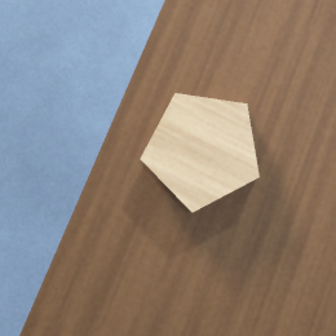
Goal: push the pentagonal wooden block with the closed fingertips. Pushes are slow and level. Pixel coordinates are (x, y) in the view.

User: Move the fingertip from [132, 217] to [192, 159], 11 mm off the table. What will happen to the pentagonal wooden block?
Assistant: It slides along with almost no turn.
